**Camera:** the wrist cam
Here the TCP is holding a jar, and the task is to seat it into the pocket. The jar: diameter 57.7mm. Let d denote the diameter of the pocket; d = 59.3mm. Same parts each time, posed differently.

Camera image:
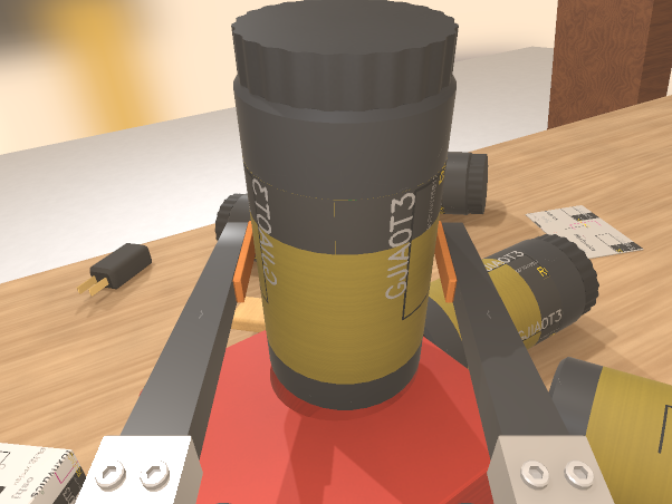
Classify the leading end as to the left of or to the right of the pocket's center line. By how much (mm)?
1 mm right
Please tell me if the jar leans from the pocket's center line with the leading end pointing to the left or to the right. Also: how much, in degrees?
5 deg left
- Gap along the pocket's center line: 9 mm

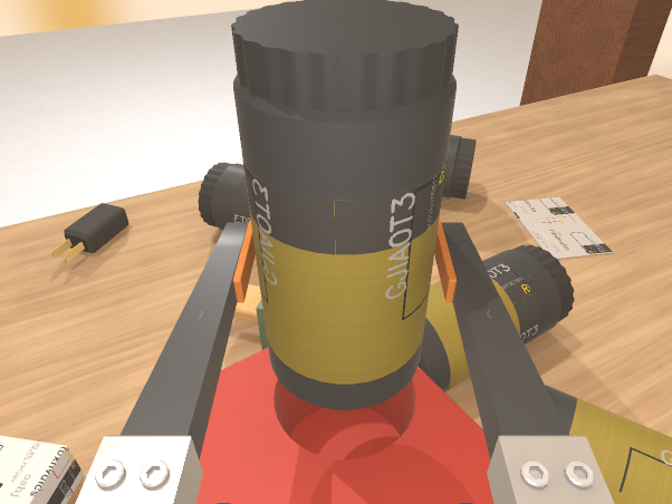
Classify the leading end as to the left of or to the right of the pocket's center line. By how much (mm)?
0 mm
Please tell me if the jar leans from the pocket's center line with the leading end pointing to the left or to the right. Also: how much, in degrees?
0 deg
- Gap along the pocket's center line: 27 mm

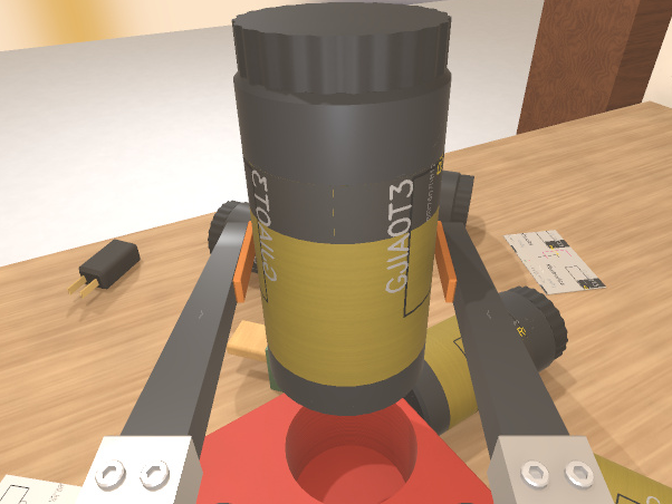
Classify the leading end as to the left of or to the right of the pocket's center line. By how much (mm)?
2 mm left
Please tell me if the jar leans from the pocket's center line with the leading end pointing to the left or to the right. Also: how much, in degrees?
1 deg right
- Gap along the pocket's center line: 59 mm

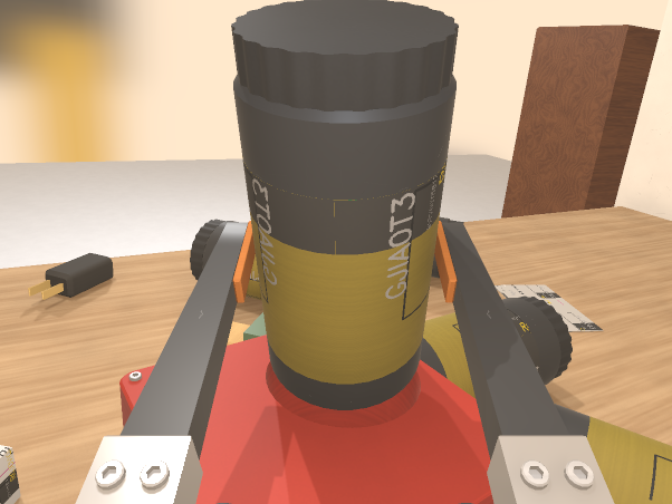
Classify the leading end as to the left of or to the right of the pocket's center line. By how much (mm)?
0 mm
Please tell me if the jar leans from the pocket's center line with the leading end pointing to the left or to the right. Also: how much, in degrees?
3 deg right
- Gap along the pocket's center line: 9 mm

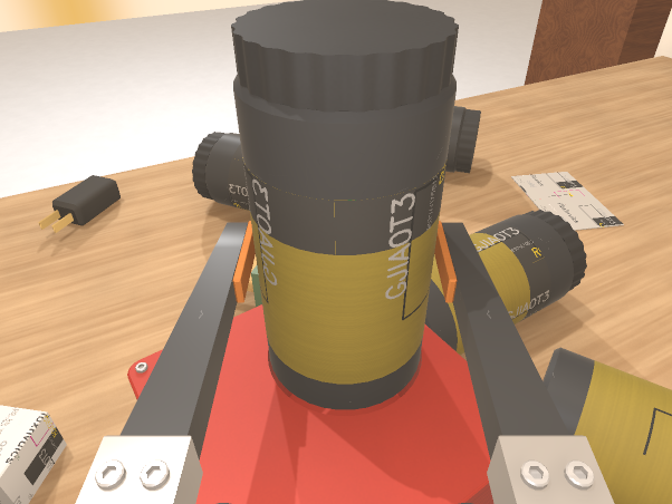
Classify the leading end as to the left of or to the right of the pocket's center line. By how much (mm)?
0 mm
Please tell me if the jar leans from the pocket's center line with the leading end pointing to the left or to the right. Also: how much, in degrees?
0 deg
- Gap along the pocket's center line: 0 mm

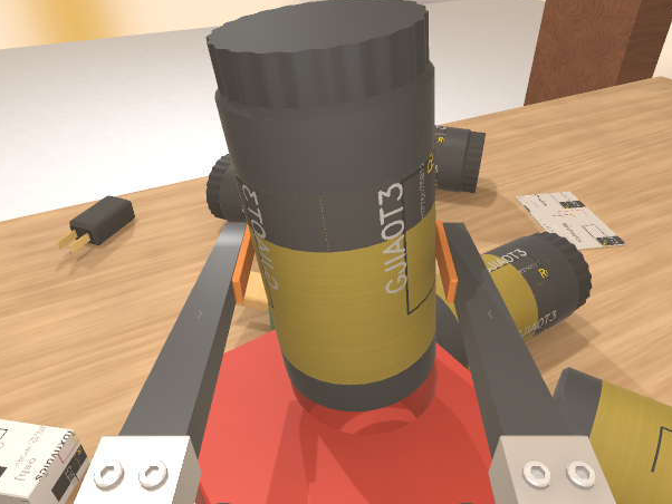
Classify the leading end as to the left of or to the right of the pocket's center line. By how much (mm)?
2 mm left
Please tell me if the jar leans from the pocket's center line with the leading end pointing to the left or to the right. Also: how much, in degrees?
6 deg right
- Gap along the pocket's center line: 14 mm

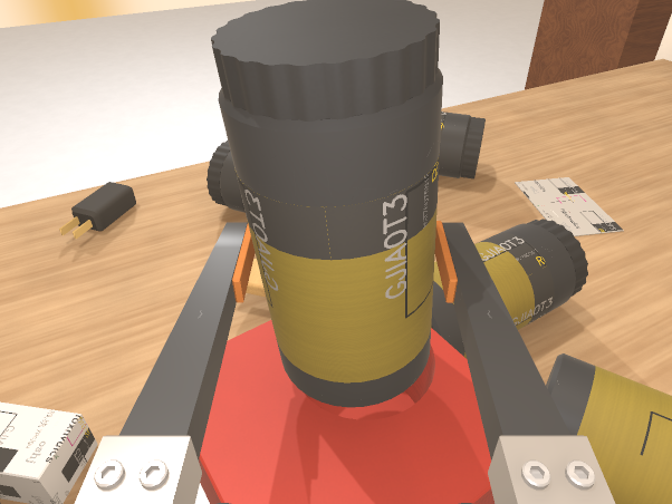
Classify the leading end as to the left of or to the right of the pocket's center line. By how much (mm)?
3 mm left
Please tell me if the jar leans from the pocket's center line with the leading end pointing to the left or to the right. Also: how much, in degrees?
4 deg right
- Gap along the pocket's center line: 14 mm

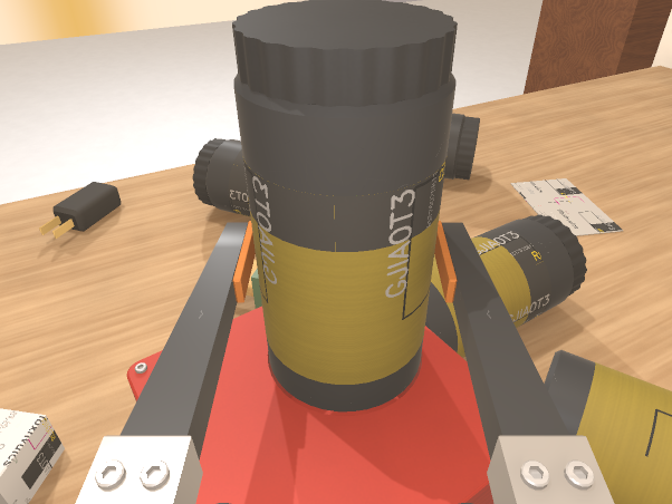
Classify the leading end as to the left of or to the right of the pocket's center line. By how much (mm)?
0 mm
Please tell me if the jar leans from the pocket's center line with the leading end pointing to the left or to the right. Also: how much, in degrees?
0 deg
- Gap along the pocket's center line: 0 mm
